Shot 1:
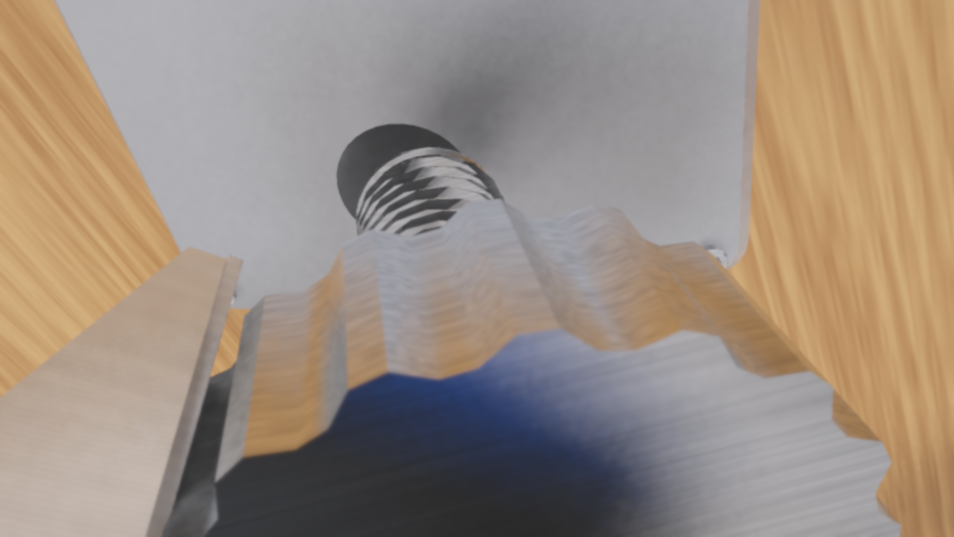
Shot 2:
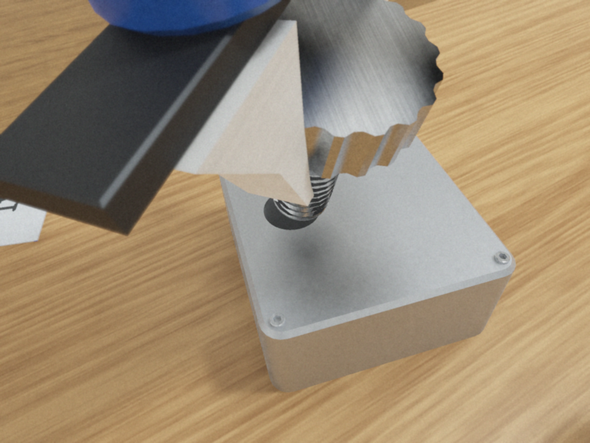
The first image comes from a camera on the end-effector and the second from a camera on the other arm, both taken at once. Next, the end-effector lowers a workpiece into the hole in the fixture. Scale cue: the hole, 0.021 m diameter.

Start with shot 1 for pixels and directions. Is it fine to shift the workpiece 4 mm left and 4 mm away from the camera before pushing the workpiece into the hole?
Not yet. Tilt the workpiece's tail end 13 degrees left and 13 degrees away from the camera, pivoting on its leading end. Then make that move, and push it straight in.
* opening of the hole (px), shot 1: x=405, y=187
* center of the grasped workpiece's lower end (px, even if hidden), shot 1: x=429, y=214
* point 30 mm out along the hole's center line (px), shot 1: x=358, y=322
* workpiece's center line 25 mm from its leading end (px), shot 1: x=455, y=315
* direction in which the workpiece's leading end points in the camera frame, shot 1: [-0.17, -0.50, 0.85]
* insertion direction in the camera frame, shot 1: [0.11, -0.61, 0.78]
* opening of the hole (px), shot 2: x=291, y=208
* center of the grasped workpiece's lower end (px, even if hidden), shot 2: x=300, y=196
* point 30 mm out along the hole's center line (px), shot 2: x=287, y=143
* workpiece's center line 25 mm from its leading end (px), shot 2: x=311, y=153
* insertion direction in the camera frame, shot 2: [0.04, 0.68, 0.73]
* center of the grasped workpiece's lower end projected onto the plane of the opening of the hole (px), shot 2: x=301, y=218
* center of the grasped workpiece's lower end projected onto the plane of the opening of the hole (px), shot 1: x=441, y=172
